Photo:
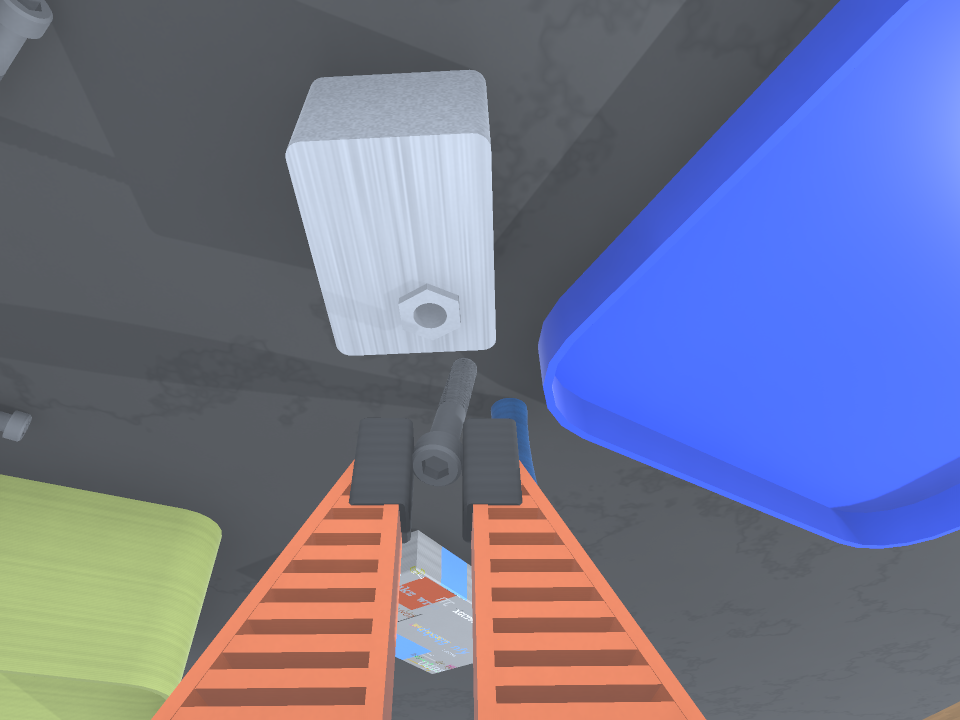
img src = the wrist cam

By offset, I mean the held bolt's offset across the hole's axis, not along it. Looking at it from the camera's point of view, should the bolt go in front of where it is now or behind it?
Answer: front
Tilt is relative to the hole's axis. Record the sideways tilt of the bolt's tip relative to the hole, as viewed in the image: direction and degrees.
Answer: Right, 9°
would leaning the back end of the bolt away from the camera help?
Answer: yes
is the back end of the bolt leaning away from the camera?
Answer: no
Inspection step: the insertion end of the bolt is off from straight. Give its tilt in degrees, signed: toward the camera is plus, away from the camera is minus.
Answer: -17°
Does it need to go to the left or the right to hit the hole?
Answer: left
